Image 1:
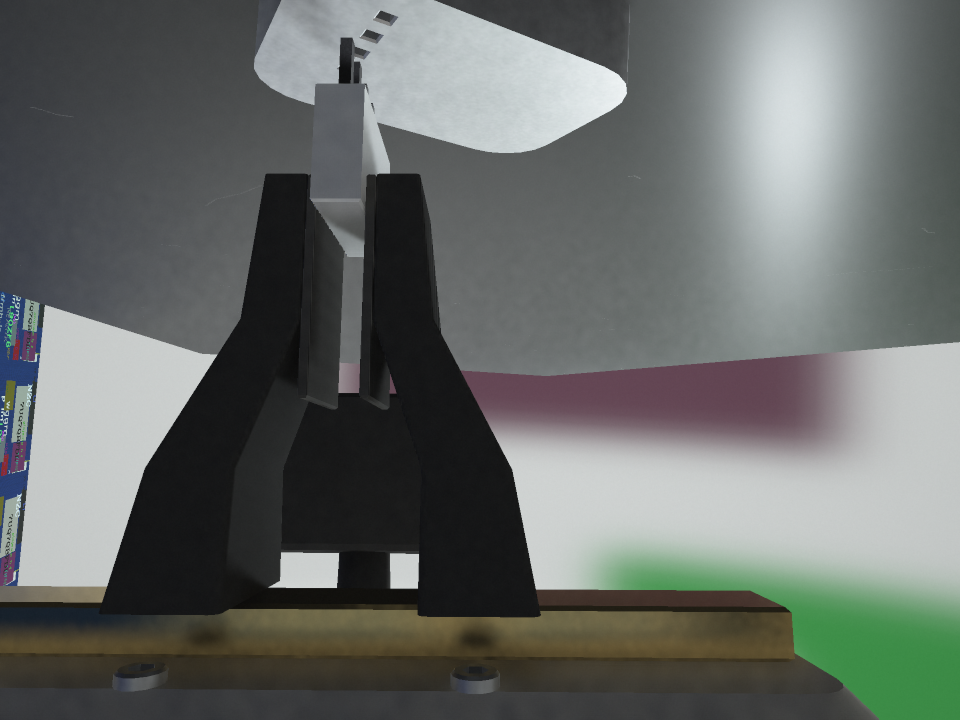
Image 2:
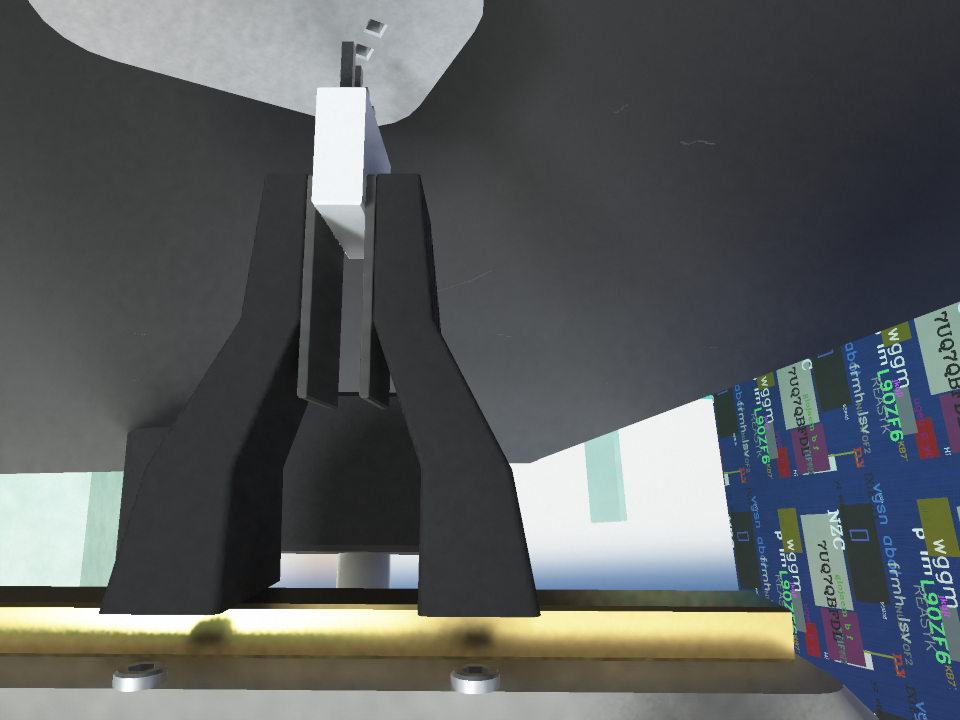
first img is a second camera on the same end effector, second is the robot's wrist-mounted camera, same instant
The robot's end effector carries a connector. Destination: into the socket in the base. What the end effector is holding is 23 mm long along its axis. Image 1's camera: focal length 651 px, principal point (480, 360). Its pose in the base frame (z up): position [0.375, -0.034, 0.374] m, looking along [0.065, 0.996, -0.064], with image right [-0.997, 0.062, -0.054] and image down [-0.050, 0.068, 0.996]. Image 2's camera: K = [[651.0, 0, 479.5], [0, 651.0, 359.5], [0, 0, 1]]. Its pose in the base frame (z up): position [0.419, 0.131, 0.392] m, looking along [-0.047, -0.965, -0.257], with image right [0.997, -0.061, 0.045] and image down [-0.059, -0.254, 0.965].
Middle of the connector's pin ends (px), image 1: (359, 76)
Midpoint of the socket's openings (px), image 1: (364, 44)
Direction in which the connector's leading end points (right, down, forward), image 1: [0.00, -0.99, 0.16]
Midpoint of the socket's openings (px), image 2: (356, 63)
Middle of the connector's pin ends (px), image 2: (360, 79)
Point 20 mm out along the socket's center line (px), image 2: (355, 186)
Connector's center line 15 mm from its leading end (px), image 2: (356, 179)
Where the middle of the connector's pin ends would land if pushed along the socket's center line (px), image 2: (360, 56)
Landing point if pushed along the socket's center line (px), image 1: (360, 49)

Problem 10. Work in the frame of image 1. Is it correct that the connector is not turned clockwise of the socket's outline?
Yes

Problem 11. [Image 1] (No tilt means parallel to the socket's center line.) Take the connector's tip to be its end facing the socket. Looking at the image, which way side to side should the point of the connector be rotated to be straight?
Right

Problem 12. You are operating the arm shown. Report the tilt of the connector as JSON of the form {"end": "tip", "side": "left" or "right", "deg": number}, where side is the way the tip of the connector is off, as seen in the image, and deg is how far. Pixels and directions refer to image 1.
{"end": "tip", "side": "left", "deg": 2}

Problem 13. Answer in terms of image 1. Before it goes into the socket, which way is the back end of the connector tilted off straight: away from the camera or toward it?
The back end is tilted 6° toward the camera.

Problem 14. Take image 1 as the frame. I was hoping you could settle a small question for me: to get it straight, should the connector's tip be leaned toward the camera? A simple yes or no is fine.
Yes

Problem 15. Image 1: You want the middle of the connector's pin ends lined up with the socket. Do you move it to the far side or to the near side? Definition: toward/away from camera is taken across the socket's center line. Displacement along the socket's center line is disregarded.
Near side

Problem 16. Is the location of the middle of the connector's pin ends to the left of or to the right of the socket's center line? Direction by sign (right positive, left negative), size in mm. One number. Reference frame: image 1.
-0.5

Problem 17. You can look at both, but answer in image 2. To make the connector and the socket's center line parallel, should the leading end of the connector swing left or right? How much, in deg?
Left, 2 degrees

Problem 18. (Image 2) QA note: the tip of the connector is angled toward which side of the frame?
Right

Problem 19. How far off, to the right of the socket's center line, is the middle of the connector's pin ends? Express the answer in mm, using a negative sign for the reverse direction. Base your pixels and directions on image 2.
0.6
